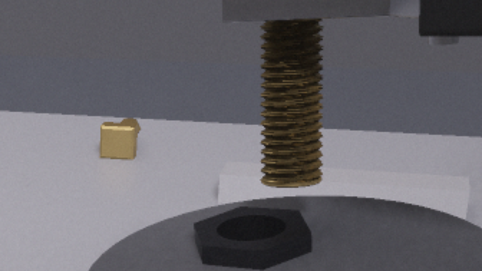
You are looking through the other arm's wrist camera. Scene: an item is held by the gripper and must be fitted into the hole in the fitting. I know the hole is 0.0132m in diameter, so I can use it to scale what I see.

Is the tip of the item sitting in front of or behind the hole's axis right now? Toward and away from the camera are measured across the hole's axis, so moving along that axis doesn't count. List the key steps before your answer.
Tip at (291, 182), hole at (250, 227)
Gap along the axis ≈ 5.6 mm
Pushed straight in, it lands at (292, 207)
Its miss has a component of 17.5 px away from the viewer
Scale that way ≈ 1.91 px/mm
Offset = 17.5 / 1.91 = 9.2 mm
Final answer: Behind
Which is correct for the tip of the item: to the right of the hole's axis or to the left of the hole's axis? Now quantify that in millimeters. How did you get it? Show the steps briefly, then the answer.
Tip at (291, 182), hole at (250, 227)
Gap along the axis ≈ 5.6 mm
Pushed straight in, it lands at (292, 207)
Its miss has a component of 42.4 px to the right
Scale that way ≈ 5.29 px/mm
Offset = 42.4 / 5.29 = 8.0 mm
Final answer: Right, 8.0 mm
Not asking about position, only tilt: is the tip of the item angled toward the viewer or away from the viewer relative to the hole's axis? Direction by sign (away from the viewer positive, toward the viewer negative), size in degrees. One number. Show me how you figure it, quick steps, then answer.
If it were straight, the item would be seen about 69° from end-on
It's seen about 78° from end-on
Its tail end leans 78 - 69 = 9° away from the viewer, so its tip points toward the viewer
Final answer: -9
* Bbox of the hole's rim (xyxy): [216, 215, 285, 240]
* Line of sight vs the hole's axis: 67°
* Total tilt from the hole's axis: 10°
